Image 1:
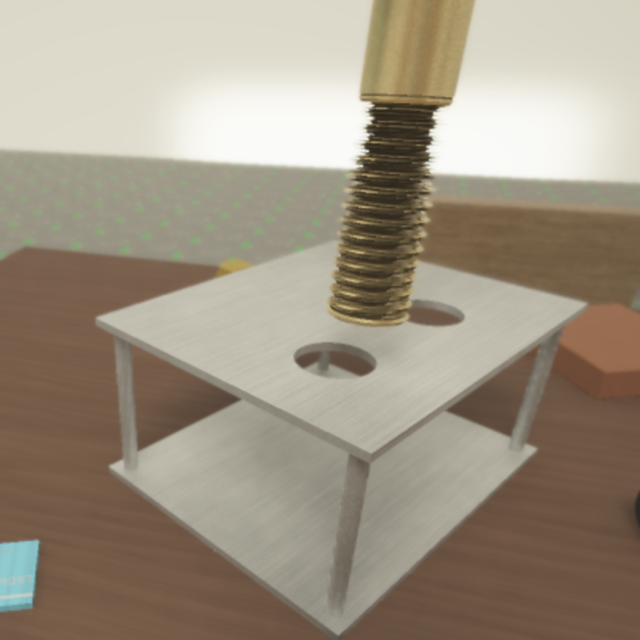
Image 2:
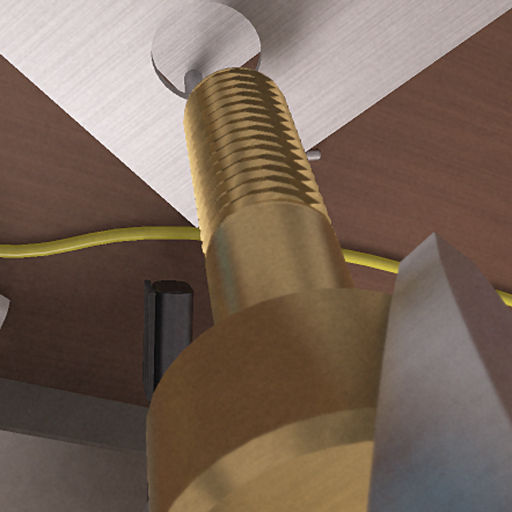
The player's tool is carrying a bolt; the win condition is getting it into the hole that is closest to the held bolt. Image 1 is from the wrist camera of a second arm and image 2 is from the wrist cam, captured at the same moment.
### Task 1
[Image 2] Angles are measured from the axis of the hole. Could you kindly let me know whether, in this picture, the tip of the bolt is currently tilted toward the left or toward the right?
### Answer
The tip is tilted toward the left.
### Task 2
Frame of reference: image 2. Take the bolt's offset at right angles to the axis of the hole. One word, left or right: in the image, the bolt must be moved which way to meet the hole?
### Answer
left
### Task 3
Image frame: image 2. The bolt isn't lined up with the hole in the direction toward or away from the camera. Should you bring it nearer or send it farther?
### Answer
Nearer
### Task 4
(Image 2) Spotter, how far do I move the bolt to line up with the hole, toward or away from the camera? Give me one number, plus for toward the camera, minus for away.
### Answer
+5 mm
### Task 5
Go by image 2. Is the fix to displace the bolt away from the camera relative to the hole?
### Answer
No
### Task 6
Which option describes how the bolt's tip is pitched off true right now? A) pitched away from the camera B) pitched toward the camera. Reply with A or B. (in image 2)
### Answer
A
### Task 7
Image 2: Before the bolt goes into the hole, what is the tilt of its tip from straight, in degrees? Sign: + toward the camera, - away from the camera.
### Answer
-4°
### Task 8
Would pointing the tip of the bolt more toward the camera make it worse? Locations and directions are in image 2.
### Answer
No
